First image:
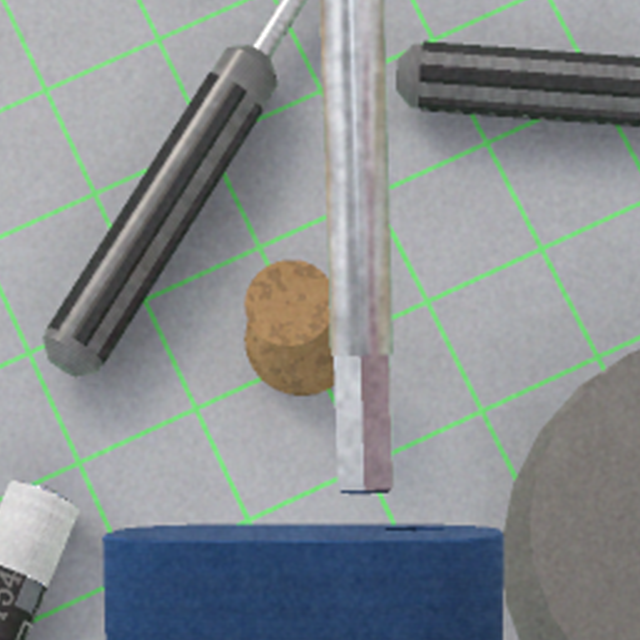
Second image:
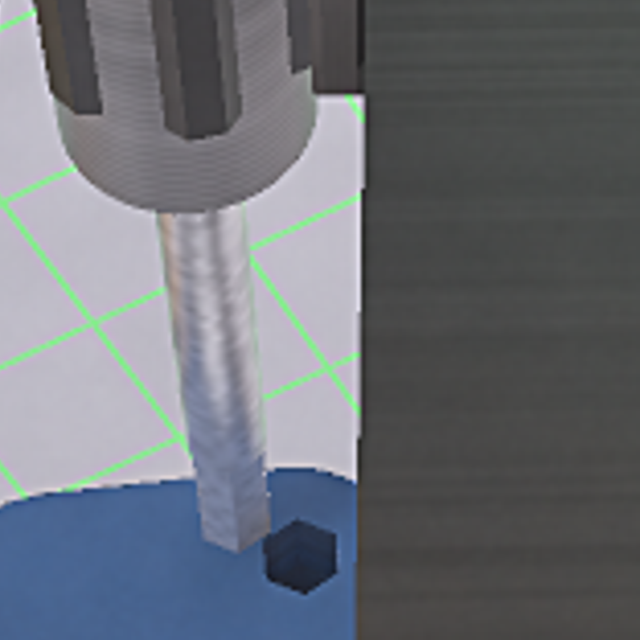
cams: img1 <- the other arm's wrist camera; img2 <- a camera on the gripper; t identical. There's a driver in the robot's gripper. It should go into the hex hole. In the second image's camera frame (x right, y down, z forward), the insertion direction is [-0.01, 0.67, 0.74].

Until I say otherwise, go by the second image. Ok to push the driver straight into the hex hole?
Not yet. Shift the driver 3.7 mm to the right and 1.3 mm toward the viewer. Then guide it straight in.
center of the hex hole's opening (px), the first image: [415, 529]
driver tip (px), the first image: [366, 492]
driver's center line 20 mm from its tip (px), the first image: [358, 215]
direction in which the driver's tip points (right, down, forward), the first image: [0.02, 0.99, 0.17]
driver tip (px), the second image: [236, 520]
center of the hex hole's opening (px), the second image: [301, 556]
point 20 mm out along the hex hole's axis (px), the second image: [293, 377]
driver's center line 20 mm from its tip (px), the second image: [216, 346]
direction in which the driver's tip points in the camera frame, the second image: [0.01, 0.65, 0.76]
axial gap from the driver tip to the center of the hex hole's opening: 2.7 mm
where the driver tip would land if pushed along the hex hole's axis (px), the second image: [237, 542]
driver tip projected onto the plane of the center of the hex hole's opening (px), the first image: [366, 527]
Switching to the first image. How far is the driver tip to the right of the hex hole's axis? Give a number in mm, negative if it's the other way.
-3.6
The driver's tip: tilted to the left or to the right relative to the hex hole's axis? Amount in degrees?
1° right
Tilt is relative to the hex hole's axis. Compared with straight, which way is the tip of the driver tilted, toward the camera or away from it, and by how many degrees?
Away from the camera, 2°
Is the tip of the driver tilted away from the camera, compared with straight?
Yes
